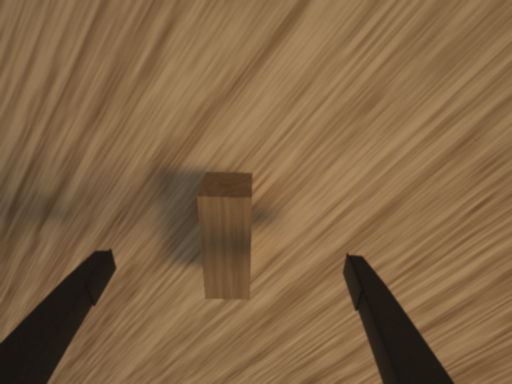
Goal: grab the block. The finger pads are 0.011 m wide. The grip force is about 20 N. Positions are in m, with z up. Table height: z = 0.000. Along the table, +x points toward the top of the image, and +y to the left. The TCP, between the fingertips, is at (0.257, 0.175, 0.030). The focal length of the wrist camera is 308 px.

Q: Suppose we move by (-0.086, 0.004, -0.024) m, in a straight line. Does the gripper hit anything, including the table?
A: No

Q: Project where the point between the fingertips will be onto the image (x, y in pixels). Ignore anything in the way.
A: (232, 341)

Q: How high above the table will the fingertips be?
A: 0.006 m
